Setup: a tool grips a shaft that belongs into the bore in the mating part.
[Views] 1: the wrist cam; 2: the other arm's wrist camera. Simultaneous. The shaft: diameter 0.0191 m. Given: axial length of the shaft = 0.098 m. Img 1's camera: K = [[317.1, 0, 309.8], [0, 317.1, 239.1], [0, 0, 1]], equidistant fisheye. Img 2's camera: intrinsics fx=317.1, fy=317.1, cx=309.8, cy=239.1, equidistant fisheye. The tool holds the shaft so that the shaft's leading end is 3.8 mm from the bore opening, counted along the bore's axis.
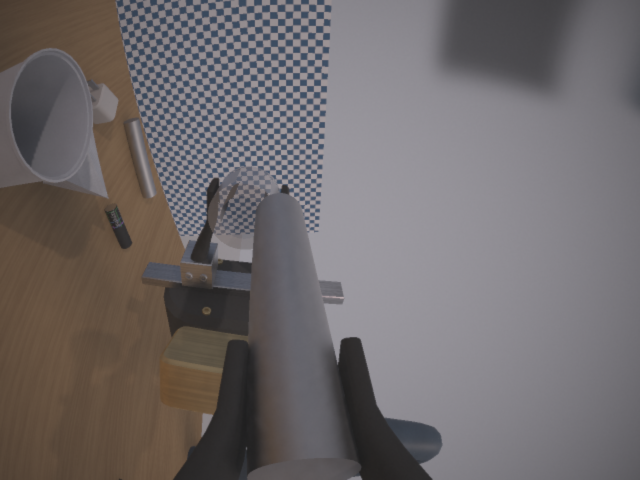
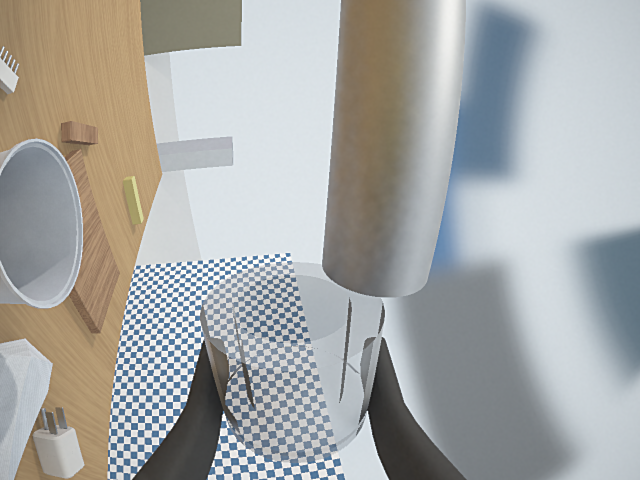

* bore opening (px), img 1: (243, 218)
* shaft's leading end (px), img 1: (279, 215)
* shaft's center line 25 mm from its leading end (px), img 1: (281, 247)
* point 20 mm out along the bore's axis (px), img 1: (236, 241)
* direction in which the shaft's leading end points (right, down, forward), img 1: [-0.12, -0.50, 0.86]
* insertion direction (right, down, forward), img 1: [-0.07, -0.48, 0.88]
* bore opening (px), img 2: (292, 303)
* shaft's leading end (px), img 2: (375, 267)
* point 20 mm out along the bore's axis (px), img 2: (289, 183)
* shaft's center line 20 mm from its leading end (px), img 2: (391, 154)
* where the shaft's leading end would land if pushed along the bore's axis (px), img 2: (373, 285)
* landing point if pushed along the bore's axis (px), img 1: (279, 211)
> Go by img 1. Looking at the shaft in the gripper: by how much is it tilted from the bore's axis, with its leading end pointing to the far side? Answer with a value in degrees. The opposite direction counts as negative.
-1
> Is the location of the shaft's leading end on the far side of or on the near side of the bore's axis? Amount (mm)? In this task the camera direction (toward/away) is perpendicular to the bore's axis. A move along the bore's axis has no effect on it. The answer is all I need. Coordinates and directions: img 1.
5.8 mm to the near side
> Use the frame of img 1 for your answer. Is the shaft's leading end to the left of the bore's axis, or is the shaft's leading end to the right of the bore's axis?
right
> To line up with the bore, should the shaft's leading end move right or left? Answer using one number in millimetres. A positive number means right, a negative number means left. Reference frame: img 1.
-14.5
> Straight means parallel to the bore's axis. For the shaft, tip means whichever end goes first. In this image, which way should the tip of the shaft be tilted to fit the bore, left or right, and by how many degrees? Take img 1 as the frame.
Right, 3 degrees
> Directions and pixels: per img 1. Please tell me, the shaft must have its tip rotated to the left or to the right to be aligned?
To the right.
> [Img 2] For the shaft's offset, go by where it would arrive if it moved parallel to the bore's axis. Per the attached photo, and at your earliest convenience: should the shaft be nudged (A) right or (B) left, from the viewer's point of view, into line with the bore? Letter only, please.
B
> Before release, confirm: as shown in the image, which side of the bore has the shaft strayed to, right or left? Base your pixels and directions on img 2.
Right
